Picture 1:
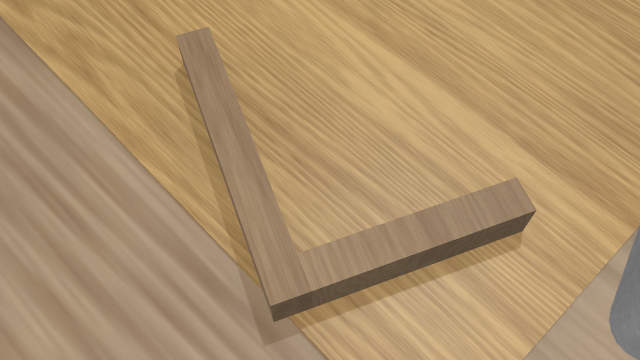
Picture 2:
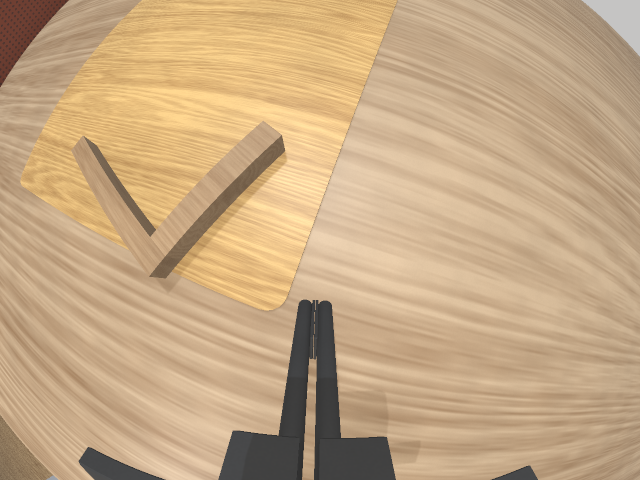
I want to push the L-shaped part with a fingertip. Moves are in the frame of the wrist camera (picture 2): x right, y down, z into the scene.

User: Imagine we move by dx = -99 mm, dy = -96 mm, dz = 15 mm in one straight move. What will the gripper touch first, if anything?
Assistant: The L-shaped part
